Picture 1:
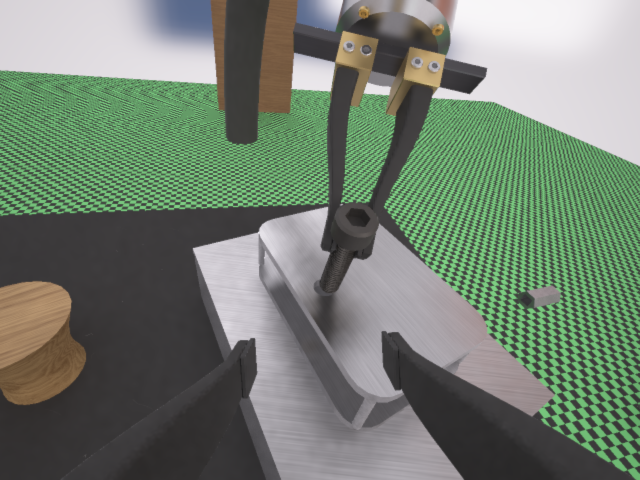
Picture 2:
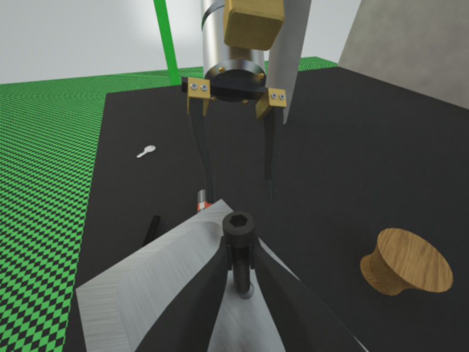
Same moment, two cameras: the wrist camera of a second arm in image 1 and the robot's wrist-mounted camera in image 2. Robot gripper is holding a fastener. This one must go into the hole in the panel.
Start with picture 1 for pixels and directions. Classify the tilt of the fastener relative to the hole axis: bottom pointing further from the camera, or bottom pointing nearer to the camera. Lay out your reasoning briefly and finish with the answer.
Bottom at (329,284)
50 mm back along its center line: (349,236)
If it were straight, that would be at (345,215)
The difference has a component of 16.6 px nearer to the camera
At about 1.25 px/mm, that's 16.6 / 1.25 = 13.3 mm
Its tail end leans asin(13.3 / 50) = 15° that way, so its bottom points further from the camera
Answer: further
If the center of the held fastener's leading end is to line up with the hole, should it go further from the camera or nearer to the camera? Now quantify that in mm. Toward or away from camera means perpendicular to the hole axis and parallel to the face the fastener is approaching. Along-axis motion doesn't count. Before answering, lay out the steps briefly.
Picture 1: bottom at (329,284), hole at (324,287)
Picture 2: bottom at (242,286), hole at (245,289)
Let g be the gap along the axis, d the offset away from picture 1's camera, and s the offset to the right in picture 1
s ≈ 2.4 mm
In picture 1 it looks 2.1 mm out along the axis: 0.67 g + 0.74 d - 0.01 s = 2.1
In picture 2 it looks 1.0 mm out along the axis: 0.24 g - 0.93 d - 0.27 s = 1.0
Solving: g = 4.0 mm, d = -0.7 mm
Answer: 0.7 mm further
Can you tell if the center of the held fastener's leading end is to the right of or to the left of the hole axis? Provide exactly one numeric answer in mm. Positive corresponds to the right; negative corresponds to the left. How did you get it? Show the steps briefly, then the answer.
Bottom at (329,284), hole at (324,287)
Gap along the axis ≈ 4.0 mm
Pushed straight in, it lands at (328,289)
Its miss has a component of 4.1 px to the right
Scale that way ≈ 1.69 px/mm
Offset = 4.1 / 1.69 = 2.4 mm
Answer: 2.4
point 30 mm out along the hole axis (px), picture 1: (332,250)
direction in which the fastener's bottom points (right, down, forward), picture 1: [-0.13, 0.56, 0.82]
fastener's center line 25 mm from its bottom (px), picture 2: (240,264)
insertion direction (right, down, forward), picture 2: [-0.02, 0.71, 0.70]
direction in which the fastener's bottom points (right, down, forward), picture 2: [0.05, 0.87, 0.49]
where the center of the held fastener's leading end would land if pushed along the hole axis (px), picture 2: (241,287)
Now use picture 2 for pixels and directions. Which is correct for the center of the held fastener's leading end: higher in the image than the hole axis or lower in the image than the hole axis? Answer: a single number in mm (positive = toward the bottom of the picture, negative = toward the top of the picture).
-0.8
